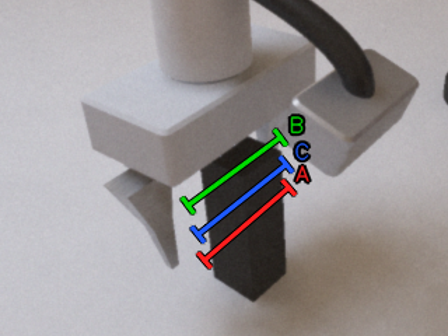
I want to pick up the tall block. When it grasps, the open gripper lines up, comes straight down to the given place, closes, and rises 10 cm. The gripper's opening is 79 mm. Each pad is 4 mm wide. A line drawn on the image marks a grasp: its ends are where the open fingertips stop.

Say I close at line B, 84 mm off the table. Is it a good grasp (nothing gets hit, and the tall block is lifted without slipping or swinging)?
Yes
